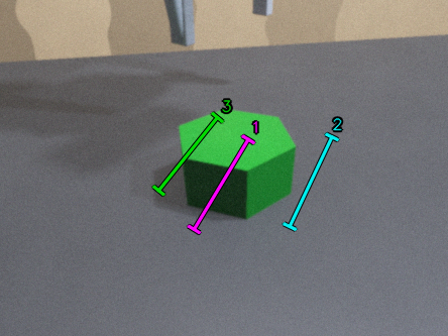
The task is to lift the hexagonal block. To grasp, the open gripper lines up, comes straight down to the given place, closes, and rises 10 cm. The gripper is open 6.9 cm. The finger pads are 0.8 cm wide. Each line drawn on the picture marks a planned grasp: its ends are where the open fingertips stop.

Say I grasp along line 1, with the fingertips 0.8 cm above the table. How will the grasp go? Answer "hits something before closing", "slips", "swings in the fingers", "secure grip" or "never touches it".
secure grip
